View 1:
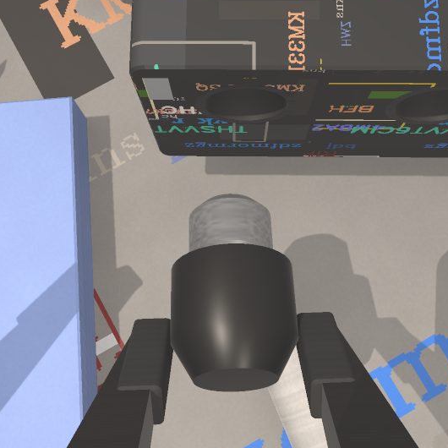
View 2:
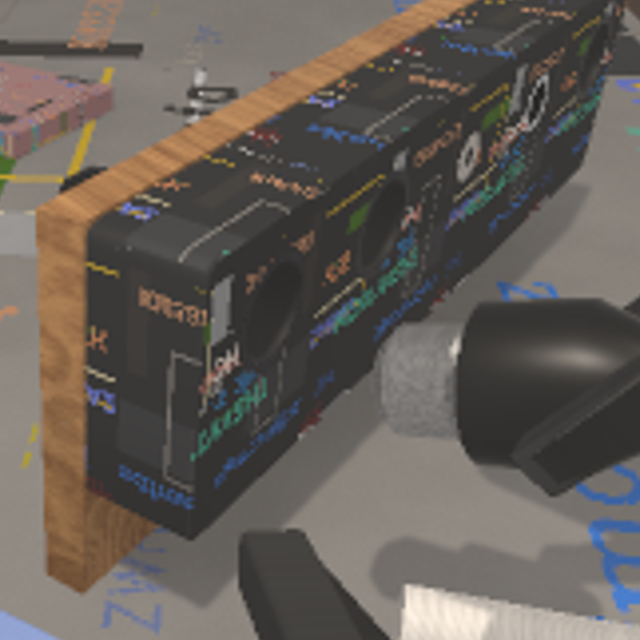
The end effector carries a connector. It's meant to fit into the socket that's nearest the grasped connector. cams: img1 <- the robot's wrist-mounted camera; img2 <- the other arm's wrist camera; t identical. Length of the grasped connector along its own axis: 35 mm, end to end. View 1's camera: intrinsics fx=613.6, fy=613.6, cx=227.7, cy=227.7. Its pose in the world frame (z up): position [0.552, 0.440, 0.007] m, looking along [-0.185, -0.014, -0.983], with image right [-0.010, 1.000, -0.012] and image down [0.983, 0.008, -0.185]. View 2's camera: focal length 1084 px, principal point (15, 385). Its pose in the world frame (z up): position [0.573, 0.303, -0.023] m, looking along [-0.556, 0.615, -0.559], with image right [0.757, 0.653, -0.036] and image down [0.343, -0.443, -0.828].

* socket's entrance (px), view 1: (245, 105)
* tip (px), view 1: (229, 208)
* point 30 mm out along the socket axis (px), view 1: (245, 250)
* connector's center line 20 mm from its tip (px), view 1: (232, 300)
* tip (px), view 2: (388, 379)
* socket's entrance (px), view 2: (274, 311)
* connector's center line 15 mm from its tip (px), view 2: (493, 383)
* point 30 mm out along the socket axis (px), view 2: (460, 375)
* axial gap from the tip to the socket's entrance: 21 mm
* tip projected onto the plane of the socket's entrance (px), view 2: (262, 334)
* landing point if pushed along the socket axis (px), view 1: (230, 110)

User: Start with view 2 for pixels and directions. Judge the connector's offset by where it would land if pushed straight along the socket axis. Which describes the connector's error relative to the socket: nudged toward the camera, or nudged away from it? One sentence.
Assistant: It's nudged toward the camera.

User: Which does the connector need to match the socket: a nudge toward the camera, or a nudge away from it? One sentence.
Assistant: It needs a nudge away from the camera.

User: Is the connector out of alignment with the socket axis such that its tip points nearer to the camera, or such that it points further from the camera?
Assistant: further

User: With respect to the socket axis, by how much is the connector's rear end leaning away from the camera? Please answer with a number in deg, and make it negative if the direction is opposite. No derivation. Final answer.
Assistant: -8

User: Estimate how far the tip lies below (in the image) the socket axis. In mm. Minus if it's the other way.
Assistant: 4

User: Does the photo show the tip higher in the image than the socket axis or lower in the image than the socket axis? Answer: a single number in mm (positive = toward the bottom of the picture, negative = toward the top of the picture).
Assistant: 4

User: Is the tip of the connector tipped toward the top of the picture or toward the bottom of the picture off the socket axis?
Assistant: down

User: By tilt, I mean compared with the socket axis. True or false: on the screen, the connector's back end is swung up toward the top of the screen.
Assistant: True
